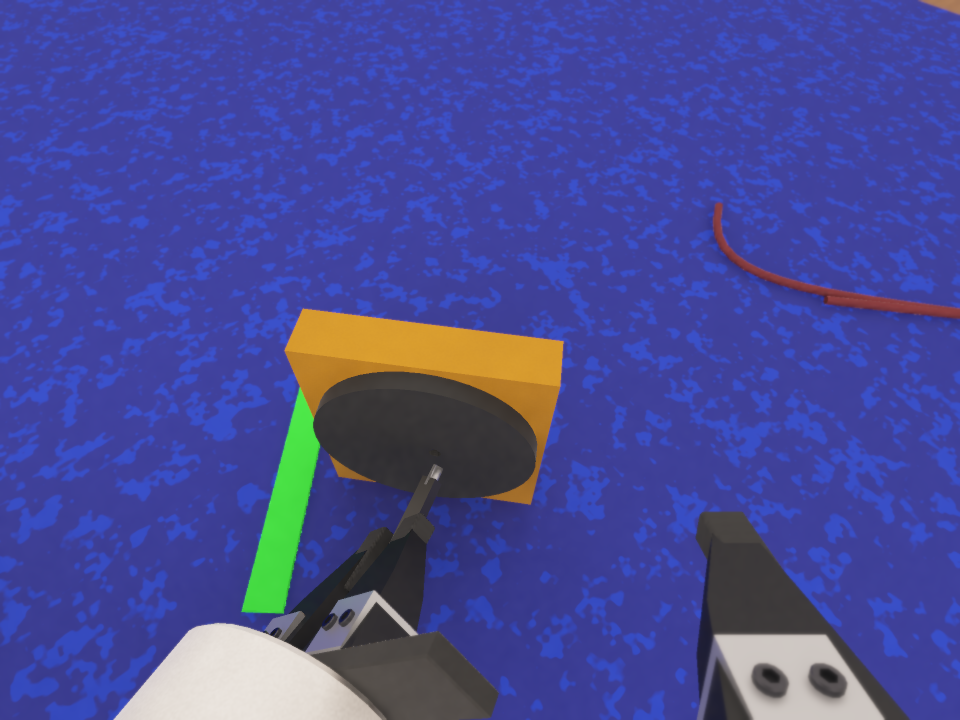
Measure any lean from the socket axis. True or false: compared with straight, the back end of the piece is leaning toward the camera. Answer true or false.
false
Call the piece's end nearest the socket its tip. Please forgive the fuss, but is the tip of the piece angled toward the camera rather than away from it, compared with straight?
Yes
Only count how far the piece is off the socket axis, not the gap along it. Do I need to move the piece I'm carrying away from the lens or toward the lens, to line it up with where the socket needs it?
I need to move it away from the lens.
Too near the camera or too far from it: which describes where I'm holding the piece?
Too near the camera.
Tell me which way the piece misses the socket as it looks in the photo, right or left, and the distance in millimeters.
Right, 2.2 millimeters
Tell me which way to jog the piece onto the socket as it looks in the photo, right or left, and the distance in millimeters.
Left, 2.2 millimeters
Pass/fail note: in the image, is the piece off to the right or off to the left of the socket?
Off to the right
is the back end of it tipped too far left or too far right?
left
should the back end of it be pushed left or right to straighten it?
right
